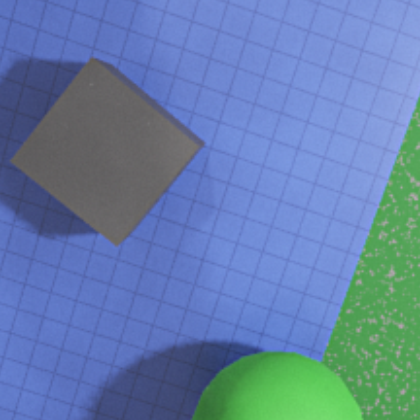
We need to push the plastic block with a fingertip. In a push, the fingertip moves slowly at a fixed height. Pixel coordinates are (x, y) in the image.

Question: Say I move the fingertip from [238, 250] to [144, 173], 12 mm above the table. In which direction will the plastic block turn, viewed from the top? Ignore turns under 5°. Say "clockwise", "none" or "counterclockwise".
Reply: none
